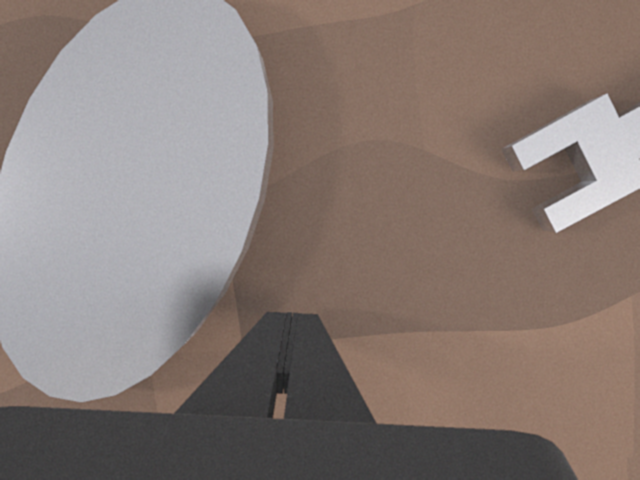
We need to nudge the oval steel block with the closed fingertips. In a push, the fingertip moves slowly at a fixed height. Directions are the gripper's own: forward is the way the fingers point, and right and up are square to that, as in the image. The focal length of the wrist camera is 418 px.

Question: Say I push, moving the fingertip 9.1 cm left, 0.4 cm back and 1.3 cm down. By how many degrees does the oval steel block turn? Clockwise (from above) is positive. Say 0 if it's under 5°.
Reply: 28

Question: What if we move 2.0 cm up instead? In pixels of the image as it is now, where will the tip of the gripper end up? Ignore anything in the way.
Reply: (293, 271)

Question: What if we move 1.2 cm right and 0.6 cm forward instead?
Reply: (326, 314)
